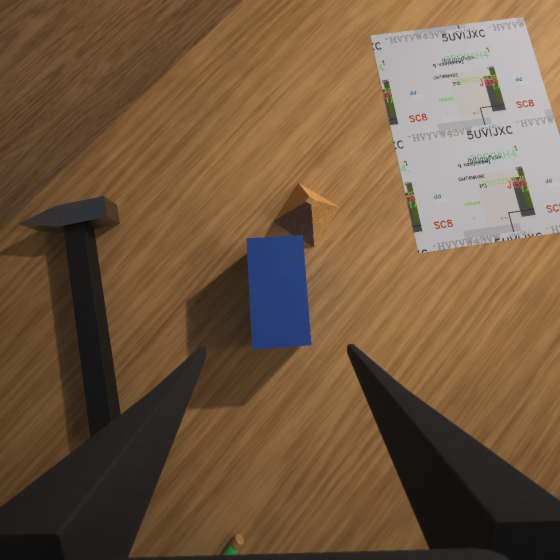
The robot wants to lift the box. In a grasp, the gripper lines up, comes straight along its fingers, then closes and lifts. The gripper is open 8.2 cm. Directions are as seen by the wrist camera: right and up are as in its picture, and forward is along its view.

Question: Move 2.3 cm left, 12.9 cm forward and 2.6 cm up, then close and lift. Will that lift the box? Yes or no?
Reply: No

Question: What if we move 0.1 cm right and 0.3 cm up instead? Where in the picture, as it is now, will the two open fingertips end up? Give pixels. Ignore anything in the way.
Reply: [208, 345] and [348, 343]

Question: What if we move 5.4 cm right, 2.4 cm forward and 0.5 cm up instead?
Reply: [297, 333] and [418, 331]

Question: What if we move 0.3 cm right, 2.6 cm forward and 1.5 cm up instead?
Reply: [222, 317] and [342, 316]

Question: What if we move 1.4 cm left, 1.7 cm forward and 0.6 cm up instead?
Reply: [191, 334] and [318, 332]
